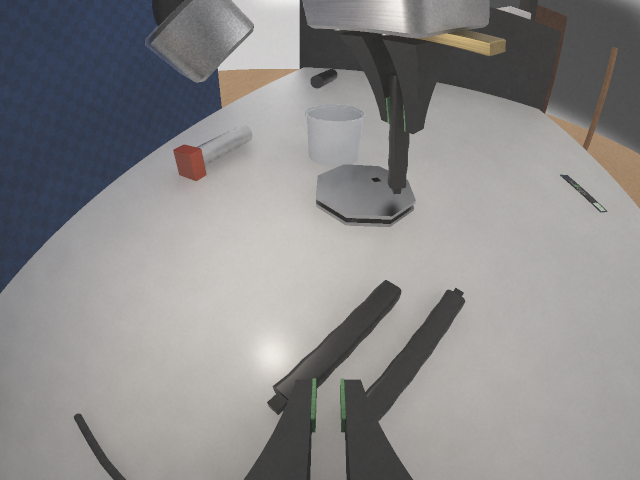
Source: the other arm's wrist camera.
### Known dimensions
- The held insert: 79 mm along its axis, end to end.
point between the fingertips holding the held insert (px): [401, 125]
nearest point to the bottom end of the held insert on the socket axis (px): [376, 173]
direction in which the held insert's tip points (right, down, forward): [0.08, 0.72, 0.69]

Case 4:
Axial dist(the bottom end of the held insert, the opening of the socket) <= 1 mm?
no
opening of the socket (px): [376, 179]
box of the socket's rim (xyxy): [370, 177, 381, 182]

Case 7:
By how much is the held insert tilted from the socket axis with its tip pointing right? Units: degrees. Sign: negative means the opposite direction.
6

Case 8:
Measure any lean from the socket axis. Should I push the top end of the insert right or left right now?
Right
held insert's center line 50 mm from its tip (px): [399, 122]
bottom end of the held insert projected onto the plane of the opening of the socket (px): [395, 198]

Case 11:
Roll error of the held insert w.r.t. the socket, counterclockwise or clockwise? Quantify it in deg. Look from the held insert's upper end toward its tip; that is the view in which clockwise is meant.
Hard to tell from this view: somewhere between 39° clockwise and 21° counterclockwise. I'd look again from closer, or from another side.

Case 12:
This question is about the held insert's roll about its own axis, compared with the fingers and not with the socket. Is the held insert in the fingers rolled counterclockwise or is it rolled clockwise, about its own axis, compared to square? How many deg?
Can't tell exactly from this view: probably between 70° clockwise and 10° clockwise. I'd look again from closer, or from another side.

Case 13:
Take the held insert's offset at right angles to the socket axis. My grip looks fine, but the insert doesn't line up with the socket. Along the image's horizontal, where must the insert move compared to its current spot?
To the left of it.

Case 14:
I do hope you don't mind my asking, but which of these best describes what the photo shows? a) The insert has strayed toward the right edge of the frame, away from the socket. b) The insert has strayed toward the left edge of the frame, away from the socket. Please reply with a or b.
a
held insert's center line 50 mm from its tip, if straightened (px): [407, 121]

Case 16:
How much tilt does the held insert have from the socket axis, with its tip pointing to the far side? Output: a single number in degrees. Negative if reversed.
4
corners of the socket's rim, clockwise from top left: [370, 178], [377, 177], [381, 181], [374, 182]
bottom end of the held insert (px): [396, 191]

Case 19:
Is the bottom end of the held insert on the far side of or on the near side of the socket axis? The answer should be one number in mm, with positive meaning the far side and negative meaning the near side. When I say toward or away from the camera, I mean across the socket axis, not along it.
-22

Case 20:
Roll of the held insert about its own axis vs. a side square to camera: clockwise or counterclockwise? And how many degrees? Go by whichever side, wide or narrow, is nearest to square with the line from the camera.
Unclear from this view: somewhere between 27° clockwise and 33° counterclockwise. A closer look or another angle would help.
